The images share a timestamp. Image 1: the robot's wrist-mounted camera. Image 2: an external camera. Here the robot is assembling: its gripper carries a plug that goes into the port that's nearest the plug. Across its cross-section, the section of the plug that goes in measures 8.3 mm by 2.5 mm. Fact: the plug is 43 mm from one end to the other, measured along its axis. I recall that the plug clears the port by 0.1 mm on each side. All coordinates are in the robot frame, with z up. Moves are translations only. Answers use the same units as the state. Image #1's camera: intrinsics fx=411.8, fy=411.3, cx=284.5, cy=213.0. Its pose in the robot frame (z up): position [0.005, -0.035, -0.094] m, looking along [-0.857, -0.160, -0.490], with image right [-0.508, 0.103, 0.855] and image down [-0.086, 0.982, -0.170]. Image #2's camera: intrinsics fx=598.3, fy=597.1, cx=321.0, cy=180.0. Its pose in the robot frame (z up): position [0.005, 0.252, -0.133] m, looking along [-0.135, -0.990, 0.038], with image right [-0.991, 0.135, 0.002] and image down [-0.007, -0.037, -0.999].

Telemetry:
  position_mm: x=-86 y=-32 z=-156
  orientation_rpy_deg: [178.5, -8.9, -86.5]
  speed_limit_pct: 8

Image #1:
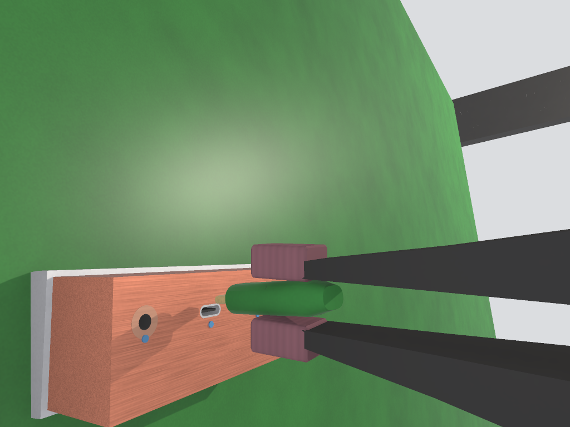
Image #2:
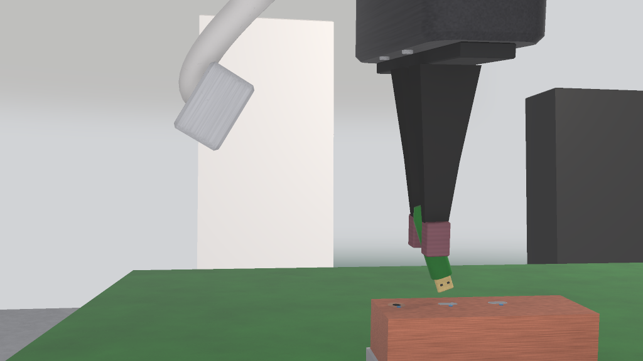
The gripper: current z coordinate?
-156 mm
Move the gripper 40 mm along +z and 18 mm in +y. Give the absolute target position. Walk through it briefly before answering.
Now at x=-86 y=-32 z=-156
Move by x=0 y=18 z=40
x: -86 + 0 = -86
y: -32 + 18 = -14
z: -156 + 40 = -116
So: x=-86 y=-14 z=-116
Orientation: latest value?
[178.5, -8.9, -86.5]
